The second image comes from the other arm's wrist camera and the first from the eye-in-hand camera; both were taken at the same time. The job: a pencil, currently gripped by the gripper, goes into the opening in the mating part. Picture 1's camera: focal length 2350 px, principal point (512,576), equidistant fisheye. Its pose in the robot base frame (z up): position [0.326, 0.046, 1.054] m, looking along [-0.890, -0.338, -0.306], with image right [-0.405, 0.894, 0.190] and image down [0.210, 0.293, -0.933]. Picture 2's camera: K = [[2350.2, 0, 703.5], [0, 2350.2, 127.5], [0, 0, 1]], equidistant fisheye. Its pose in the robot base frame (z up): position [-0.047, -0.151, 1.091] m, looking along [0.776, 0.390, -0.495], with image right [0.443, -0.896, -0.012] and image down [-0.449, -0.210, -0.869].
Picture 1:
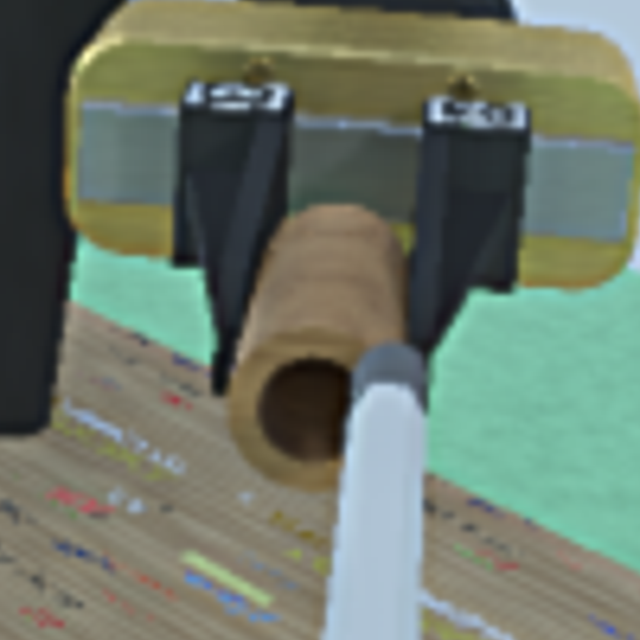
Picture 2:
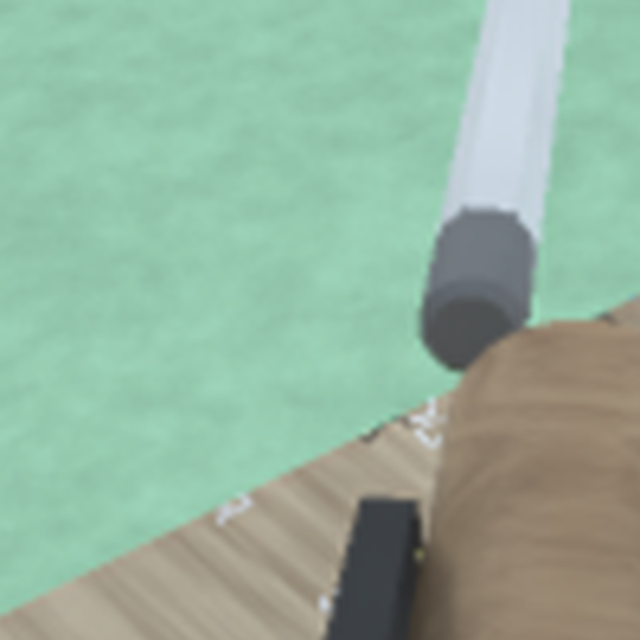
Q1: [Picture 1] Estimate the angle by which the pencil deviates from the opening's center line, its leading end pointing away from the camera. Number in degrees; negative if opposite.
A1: 0
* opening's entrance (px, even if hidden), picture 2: (583,441)
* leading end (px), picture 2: (471,333)
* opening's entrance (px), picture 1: (313,410)
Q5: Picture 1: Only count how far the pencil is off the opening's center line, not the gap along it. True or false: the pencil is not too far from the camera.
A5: True
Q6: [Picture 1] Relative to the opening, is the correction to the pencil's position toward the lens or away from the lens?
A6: Away from the lens
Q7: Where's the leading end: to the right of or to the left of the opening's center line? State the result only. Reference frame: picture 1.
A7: right
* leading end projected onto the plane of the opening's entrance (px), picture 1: (392,364)
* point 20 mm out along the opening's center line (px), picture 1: (303,471)
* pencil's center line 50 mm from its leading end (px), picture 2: (515,82)
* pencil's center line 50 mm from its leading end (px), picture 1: (378,539)
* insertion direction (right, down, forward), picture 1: [-0.02, -0.41, 0.91]
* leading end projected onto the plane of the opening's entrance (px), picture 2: (468,355)
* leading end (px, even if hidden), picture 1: (391,373)
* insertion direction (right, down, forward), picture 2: [0.01, 0.40, -0.91]
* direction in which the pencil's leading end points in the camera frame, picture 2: [0.01, 0.40, -0.91]
